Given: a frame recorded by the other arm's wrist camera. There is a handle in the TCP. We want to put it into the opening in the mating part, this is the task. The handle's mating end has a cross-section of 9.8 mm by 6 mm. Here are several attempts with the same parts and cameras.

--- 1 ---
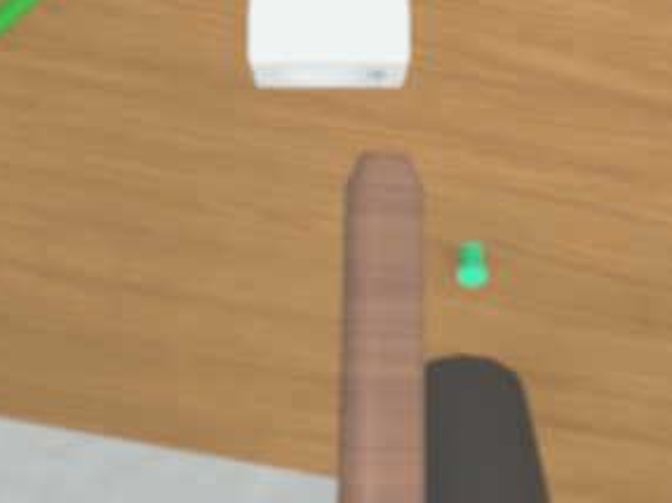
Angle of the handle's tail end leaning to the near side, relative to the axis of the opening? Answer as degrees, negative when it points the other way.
0.9

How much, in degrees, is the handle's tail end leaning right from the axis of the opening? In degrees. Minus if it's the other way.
-1.7

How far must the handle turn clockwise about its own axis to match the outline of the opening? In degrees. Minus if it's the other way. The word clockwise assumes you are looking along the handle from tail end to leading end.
-26.1

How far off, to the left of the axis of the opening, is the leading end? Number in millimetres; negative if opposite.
-6.7

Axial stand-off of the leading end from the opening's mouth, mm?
10.0 mm

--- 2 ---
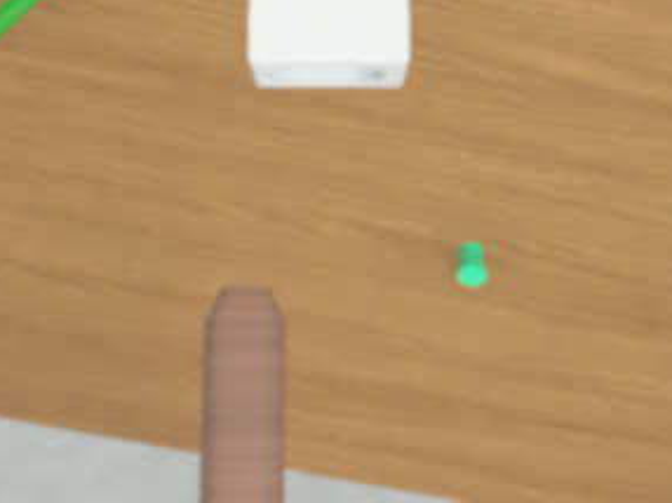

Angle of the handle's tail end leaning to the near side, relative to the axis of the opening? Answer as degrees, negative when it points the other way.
0.9

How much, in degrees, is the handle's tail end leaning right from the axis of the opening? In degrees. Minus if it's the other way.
0.2

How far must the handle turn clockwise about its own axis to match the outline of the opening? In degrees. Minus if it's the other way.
0.0

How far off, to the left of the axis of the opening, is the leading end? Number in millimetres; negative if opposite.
9.9

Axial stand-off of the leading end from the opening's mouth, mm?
24.8 mm

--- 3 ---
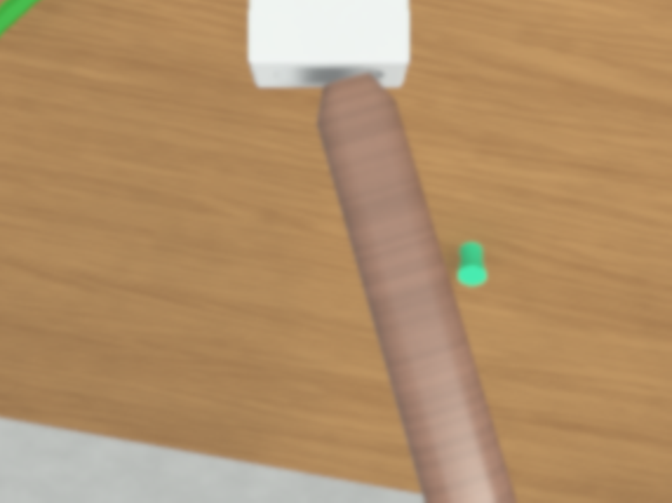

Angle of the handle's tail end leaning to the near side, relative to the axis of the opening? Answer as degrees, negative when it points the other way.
-6.3

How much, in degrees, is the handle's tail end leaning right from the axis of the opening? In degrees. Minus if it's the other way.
16.2

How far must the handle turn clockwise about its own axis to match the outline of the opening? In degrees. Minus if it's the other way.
0.0

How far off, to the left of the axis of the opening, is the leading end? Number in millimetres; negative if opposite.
-2.2

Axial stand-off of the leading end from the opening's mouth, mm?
1.4 mm

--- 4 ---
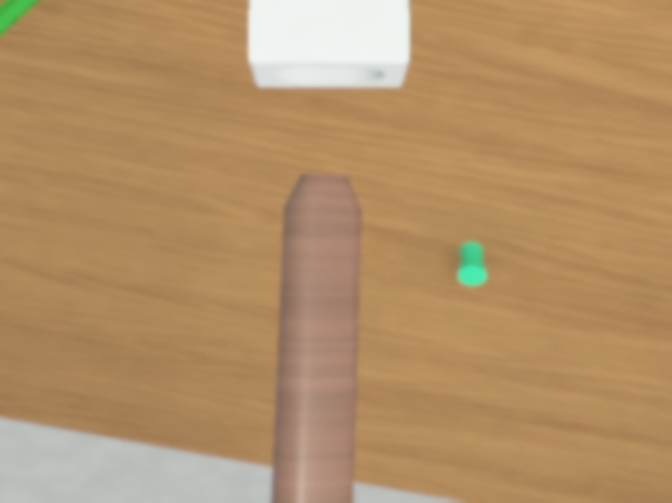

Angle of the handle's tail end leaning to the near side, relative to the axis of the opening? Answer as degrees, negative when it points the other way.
-5.8

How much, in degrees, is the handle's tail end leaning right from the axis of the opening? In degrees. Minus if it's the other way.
-2.1

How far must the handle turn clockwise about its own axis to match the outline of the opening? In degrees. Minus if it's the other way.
-22.0

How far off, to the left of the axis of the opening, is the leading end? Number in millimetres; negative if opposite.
0.6

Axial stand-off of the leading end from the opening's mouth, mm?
11.6 mm

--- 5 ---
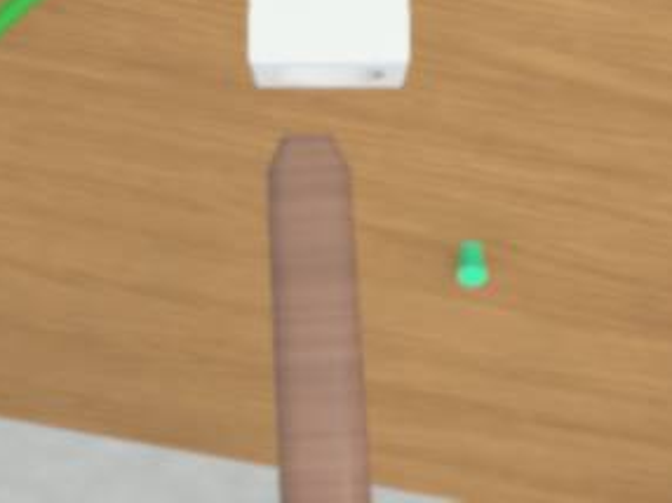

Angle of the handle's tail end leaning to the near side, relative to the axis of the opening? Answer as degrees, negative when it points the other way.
-0.4

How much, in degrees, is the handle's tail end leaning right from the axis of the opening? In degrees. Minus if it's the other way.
3.3

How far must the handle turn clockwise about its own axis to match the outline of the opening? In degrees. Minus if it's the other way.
7.5

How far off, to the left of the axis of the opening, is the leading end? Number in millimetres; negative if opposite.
2.6

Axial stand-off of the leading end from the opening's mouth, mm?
8.4 mm

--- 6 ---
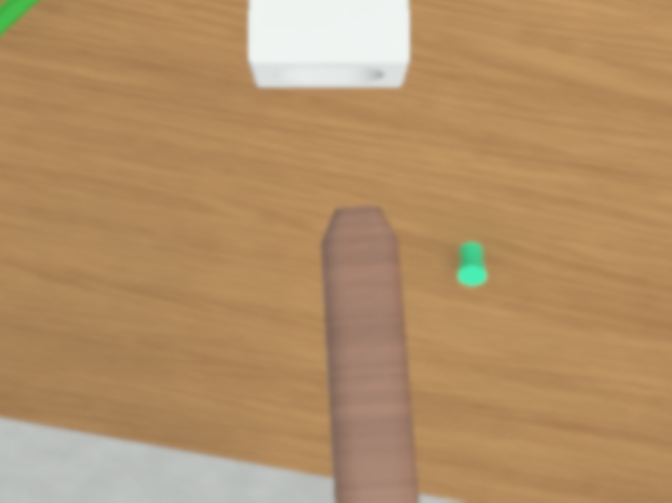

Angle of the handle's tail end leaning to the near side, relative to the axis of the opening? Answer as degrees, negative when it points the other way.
4.4

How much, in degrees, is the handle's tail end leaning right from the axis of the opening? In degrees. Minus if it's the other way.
3.4

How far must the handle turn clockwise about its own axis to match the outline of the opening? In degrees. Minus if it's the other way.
0.0

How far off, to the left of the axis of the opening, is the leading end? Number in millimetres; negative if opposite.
-3.5

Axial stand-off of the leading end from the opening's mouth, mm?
15.0 mm

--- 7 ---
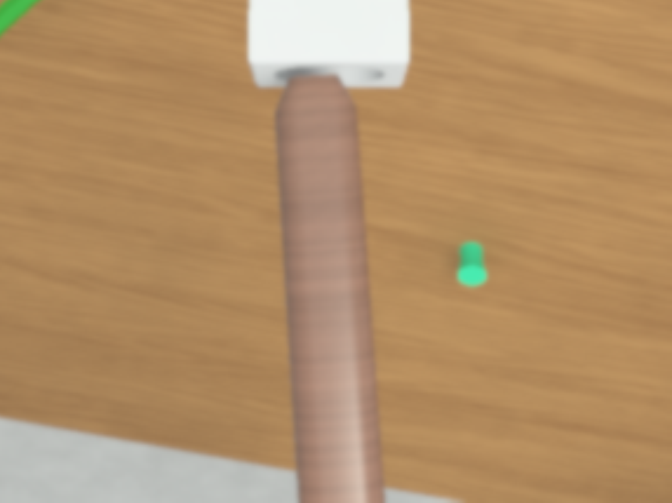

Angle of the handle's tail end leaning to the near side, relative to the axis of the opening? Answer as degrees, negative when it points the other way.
-9.2

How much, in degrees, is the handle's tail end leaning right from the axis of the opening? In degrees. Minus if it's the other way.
4.0

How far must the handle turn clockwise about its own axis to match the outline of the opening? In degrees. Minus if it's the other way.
0.0

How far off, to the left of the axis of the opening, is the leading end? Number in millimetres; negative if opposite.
1.9

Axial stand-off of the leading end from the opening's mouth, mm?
1.0 mm

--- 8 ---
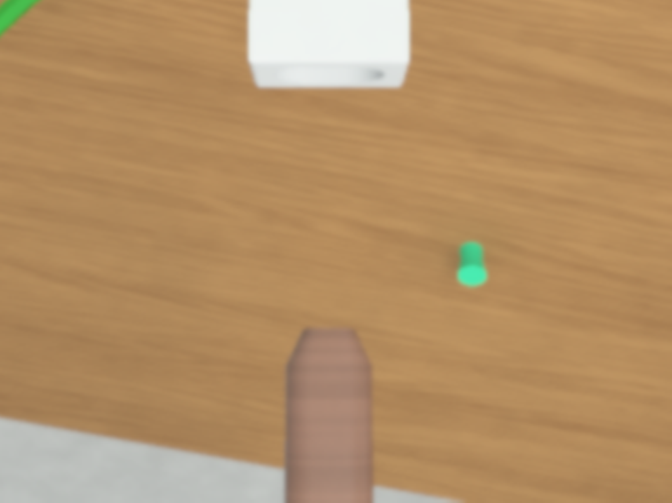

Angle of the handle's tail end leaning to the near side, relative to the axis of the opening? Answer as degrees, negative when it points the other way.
0.0

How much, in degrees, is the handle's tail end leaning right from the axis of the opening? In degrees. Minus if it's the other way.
0.0

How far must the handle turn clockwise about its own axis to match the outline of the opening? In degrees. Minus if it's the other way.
0.0

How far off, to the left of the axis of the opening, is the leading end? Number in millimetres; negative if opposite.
0.0

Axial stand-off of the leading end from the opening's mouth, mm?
29.5 mm
